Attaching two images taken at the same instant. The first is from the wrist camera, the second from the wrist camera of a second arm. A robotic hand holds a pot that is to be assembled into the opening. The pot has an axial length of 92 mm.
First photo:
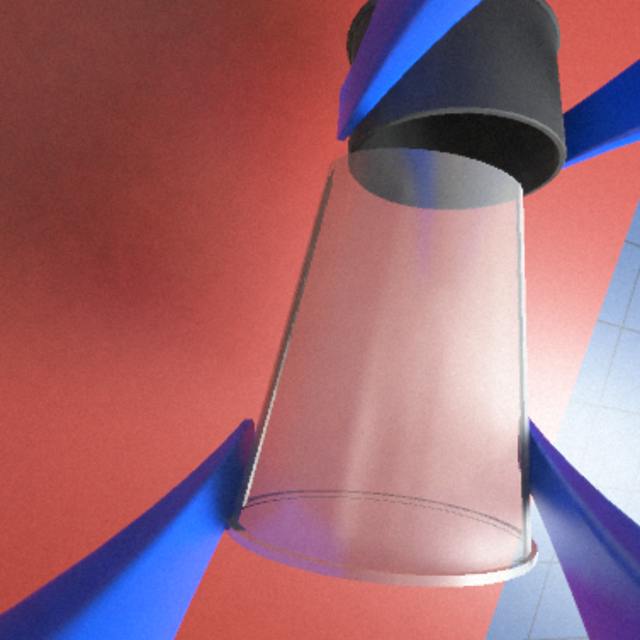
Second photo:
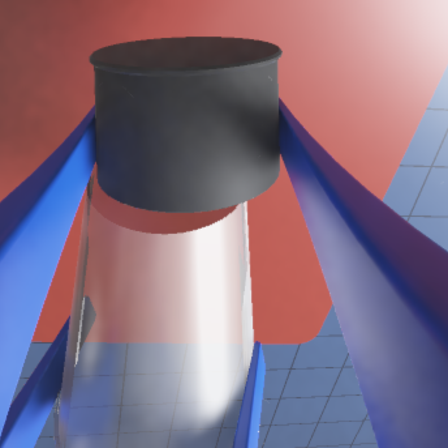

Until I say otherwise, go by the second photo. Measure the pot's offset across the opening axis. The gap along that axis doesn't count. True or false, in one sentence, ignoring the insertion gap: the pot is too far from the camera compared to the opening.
True, it is too far from the camera.

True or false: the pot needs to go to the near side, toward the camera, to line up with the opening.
True

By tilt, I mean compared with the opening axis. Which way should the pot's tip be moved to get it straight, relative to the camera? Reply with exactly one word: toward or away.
away

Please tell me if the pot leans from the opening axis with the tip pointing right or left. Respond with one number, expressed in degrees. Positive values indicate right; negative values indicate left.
3.4
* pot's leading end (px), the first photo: x=425, y=186
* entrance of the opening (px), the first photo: x=456, y=168
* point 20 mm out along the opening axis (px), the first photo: x=458, y=234
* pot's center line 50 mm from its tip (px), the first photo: x=403, y=364
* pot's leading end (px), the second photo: x=167, y=178
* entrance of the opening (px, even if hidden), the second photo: x=189, y=167
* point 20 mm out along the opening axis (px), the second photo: x=190, y=225
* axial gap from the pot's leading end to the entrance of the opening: 5.4 mm
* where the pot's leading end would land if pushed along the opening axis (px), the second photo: x=167, y=162
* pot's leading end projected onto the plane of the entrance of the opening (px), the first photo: x=424, y=169
